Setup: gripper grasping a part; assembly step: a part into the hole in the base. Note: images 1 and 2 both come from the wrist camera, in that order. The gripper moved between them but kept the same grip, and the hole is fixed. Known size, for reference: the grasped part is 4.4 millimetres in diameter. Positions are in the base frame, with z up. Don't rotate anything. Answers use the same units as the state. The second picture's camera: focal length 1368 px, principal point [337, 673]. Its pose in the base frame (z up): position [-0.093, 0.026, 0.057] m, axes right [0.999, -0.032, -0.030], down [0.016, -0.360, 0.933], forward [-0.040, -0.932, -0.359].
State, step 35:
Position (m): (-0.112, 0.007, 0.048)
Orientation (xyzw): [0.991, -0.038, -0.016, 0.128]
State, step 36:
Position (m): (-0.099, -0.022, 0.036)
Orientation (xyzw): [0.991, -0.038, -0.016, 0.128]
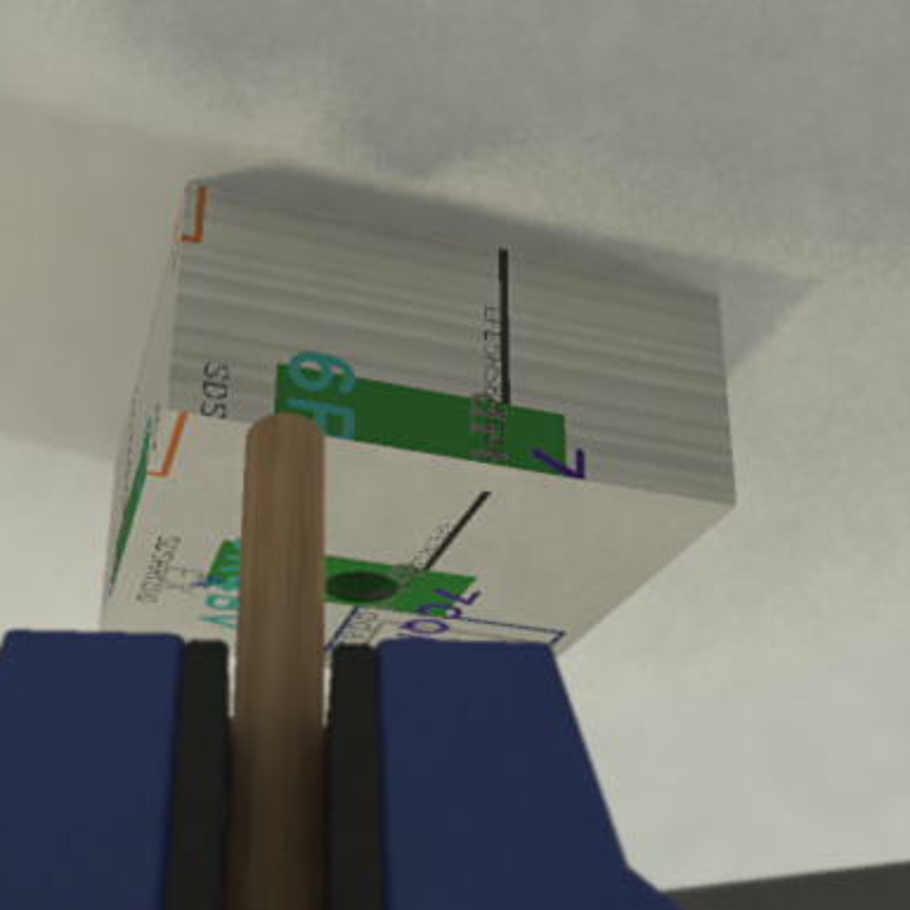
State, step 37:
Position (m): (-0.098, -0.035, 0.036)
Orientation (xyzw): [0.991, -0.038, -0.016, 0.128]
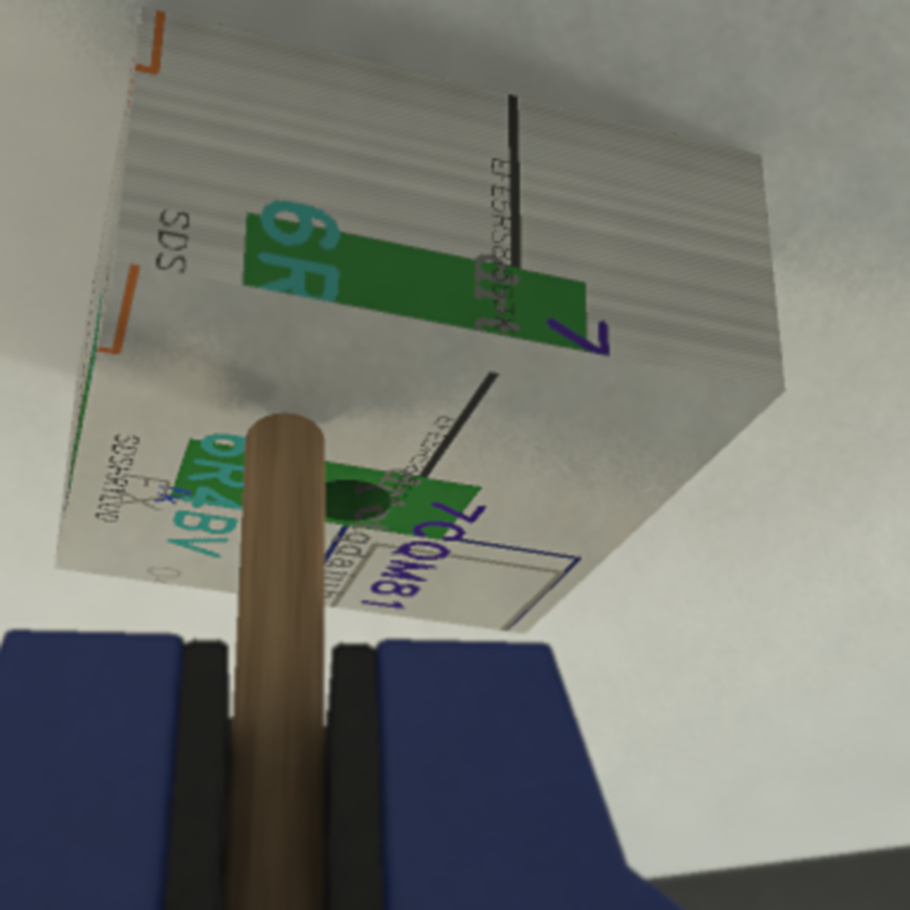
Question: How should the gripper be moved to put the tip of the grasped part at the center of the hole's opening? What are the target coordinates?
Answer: (-0.095, -0.046, 0.034)
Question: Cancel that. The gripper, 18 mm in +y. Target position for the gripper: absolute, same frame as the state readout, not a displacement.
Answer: (-0.098, -0.017, 0.036)
